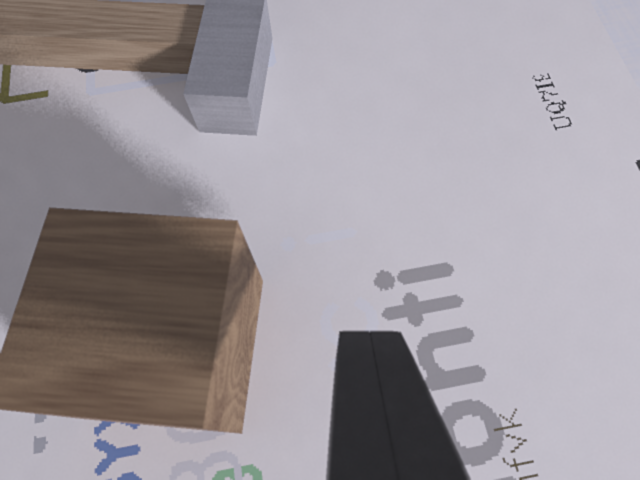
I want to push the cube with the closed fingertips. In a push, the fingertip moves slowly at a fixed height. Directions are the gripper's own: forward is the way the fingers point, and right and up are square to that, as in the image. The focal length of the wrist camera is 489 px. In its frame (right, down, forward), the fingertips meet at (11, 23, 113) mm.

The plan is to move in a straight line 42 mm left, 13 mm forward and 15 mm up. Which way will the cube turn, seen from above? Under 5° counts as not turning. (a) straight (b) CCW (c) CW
b
